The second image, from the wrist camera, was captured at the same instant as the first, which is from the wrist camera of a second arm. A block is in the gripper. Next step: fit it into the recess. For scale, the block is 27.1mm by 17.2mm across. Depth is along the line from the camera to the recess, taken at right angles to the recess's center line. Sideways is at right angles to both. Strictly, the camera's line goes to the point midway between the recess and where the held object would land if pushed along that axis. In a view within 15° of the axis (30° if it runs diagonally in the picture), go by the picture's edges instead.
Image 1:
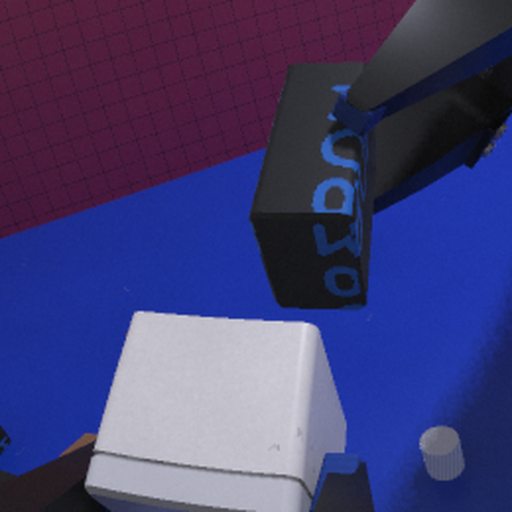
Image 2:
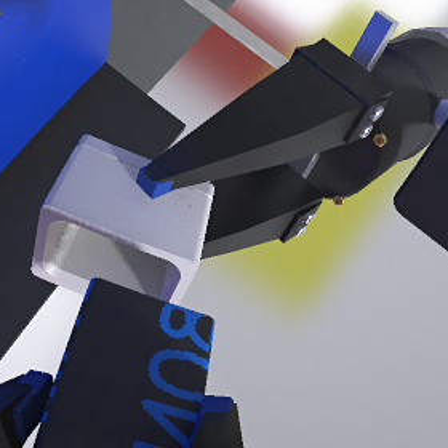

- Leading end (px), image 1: (310, 268)
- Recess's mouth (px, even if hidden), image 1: (248, 379)
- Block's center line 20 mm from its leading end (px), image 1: (322, 185)
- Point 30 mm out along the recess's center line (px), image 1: (273, 246)
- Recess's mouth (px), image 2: (108, 270)
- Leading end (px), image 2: (146, 316)
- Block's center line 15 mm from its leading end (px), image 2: (131, 374)
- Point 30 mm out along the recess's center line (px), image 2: (74, 371)
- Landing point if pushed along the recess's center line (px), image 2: (160, 261)
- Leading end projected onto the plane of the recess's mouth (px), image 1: (299, 351)
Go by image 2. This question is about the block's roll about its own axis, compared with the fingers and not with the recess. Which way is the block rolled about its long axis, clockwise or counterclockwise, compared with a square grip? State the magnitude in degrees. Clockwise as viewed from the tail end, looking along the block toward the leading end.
Clockwise, 24°
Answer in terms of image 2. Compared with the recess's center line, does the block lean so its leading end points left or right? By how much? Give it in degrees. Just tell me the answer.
0°
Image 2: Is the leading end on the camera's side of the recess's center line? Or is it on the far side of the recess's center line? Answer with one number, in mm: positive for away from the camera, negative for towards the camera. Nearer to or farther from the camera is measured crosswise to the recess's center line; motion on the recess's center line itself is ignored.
-10.4
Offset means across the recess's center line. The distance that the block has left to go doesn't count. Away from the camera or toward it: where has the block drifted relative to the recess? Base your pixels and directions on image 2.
Toward it
